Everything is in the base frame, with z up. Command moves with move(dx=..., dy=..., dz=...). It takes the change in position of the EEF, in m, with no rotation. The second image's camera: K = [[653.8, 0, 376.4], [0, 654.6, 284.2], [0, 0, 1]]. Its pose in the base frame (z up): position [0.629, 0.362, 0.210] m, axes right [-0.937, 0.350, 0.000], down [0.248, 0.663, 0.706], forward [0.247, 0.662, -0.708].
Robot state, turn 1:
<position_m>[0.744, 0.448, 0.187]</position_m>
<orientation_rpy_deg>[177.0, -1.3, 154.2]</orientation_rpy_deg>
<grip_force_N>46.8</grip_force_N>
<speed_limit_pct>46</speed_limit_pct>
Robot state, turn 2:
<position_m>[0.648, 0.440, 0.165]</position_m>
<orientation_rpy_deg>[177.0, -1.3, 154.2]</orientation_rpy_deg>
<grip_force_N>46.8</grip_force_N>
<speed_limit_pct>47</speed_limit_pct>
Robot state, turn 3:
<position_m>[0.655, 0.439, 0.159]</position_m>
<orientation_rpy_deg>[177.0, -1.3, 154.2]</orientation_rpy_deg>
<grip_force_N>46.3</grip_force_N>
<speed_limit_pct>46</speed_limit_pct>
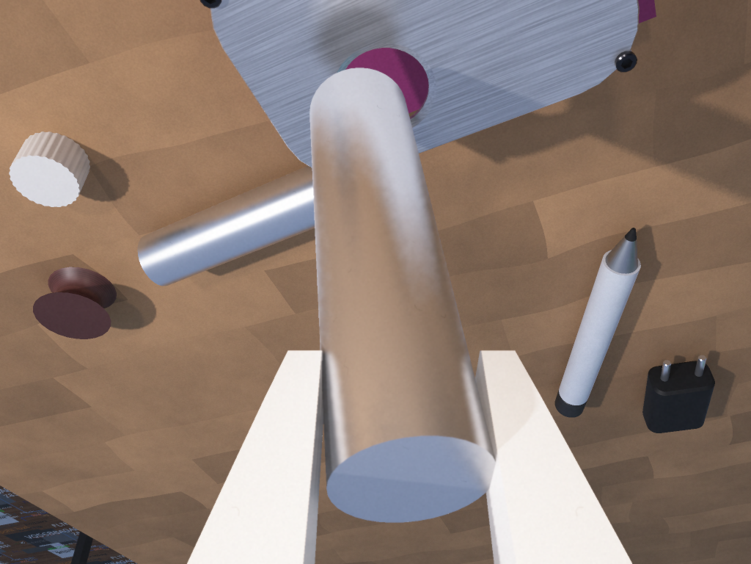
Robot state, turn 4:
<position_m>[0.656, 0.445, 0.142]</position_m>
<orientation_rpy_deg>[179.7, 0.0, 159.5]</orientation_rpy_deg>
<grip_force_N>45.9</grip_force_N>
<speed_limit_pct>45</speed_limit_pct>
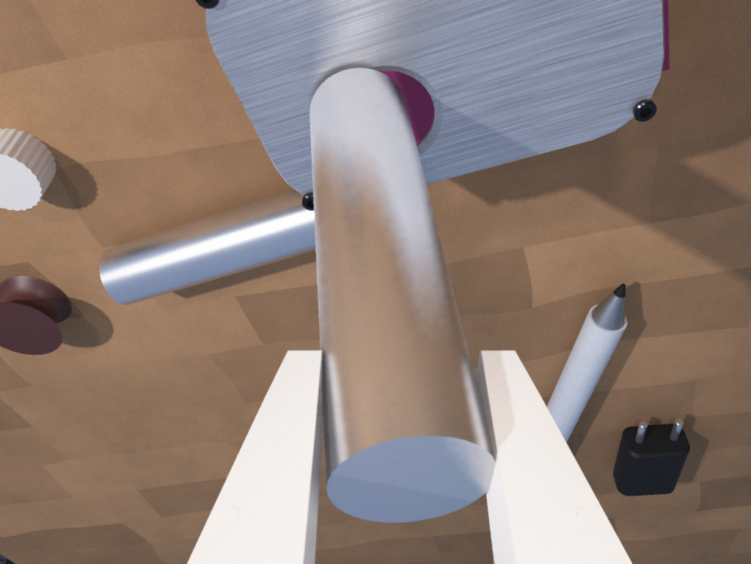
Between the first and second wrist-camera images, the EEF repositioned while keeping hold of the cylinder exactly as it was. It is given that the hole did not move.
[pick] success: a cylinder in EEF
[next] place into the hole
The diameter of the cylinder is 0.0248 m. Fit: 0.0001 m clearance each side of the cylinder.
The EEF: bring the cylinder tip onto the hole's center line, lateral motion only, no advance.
move(dx=-0.006, dy=0.005, dz=0.000)
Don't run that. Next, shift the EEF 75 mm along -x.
move(dx=-0.075, dy=0.000, dz=0.000)
